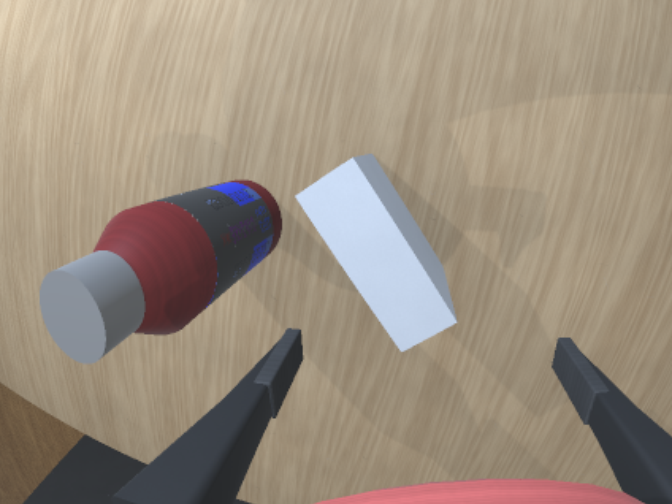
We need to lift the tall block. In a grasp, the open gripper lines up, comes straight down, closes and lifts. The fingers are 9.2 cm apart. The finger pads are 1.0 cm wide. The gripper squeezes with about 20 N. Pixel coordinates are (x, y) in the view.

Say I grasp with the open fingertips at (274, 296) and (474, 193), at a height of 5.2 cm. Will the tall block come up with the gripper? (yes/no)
yes
